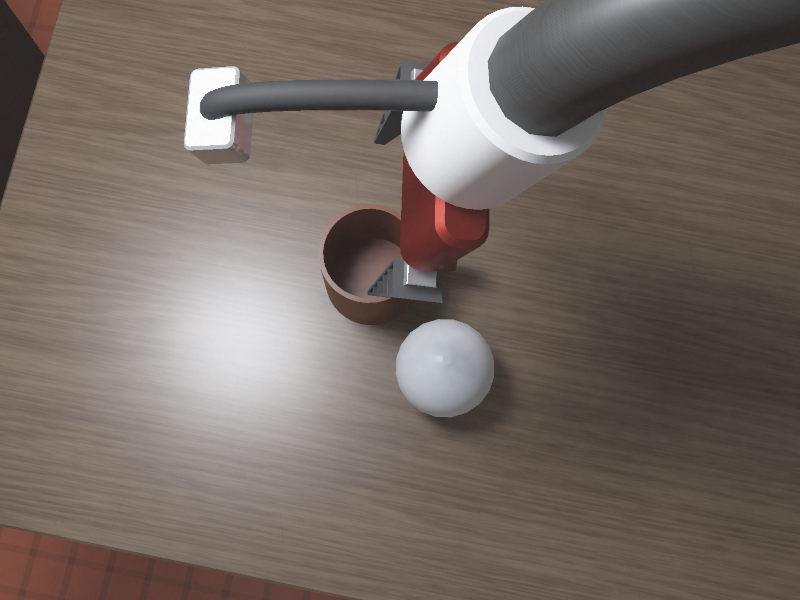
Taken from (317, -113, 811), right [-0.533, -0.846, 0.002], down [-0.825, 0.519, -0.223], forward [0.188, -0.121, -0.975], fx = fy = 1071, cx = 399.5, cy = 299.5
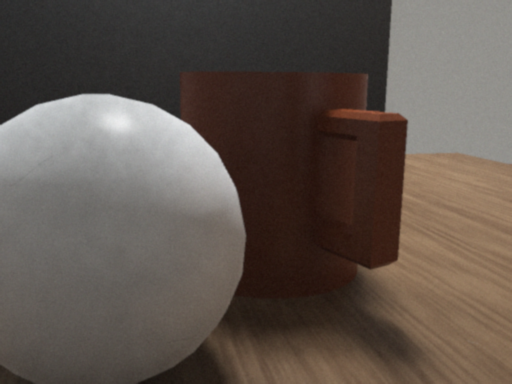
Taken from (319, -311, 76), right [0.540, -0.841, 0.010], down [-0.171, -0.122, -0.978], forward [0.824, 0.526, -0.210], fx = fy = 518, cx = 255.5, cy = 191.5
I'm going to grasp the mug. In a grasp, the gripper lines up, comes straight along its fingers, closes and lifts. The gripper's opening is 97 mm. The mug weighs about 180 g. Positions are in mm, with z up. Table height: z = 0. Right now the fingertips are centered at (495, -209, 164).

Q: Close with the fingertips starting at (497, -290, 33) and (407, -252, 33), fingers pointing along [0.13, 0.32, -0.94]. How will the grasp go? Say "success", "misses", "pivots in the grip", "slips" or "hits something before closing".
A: misses
